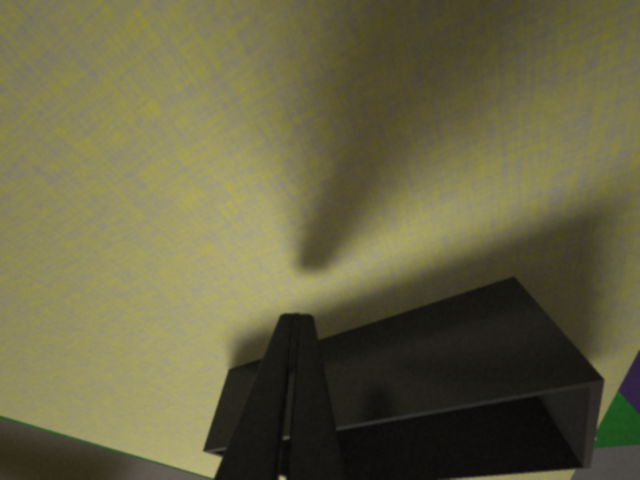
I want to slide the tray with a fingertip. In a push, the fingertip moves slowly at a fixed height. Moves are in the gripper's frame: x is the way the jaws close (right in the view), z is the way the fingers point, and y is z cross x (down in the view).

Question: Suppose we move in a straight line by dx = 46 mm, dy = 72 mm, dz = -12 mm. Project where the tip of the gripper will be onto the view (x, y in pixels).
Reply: (369, 383)

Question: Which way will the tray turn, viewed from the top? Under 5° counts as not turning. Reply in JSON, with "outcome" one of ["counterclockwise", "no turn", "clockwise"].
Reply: {"outcome": "no turn"}
